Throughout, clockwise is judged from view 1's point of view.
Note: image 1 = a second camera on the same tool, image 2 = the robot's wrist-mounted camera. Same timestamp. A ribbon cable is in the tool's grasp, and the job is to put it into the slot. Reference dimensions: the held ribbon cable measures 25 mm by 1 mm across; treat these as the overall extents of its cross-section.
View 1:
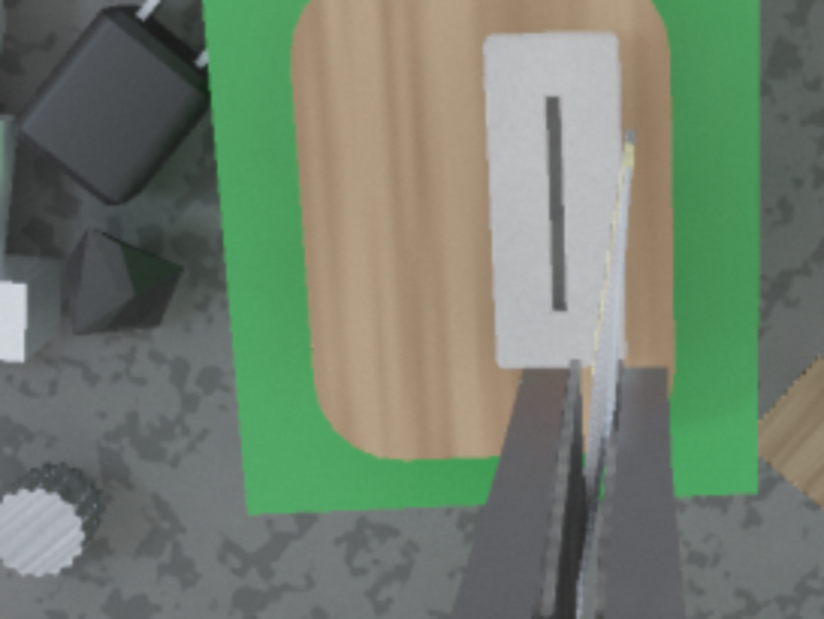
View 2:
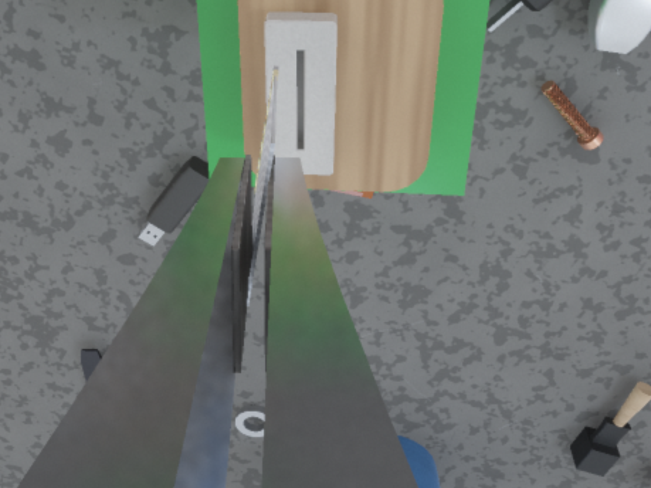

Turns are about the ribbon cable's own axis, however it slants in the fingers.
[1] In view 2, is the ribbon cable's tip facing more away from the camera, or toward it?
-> Away
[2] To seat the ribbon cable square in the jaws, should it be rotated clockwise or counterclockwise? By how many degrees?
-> Counterclockwise, 9°
